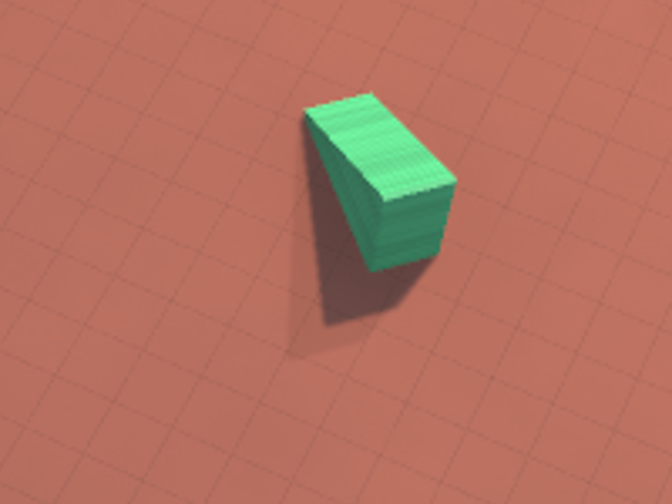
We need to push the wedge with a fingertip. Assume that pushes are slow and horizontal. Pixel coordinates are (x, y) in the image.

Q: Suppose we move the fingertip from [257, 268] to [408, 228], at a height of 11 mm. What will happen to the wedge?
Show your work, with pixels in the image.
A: In the image, it goes mostly right.
The center of mass is at [384, 181]. Projected to the push's height, it's at [383, 186].
The push's line passes below the center of mass.
Pushing right, below the center of mass, turns it counterclockwise.
Answer: It slides, and turns counterclockwise by about 50° (seen from above).
